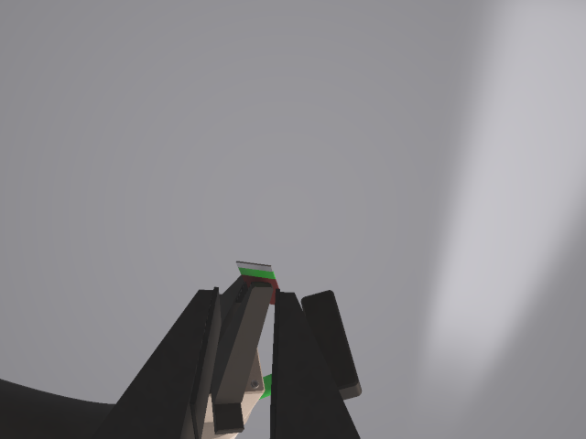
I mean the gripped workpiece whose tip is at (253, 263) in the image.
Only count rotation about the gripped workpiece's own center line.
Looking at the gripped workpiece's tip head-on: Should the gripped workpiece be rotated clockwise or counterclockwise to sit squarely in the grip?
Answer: Counterclockwise
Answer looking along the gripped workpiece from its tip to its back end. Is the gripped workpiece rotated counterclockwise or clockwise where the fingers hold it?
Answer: Clockwise
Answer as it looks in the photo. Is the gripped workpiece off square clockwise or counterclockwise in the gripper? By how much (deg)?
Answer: Clockwise, 28 deg
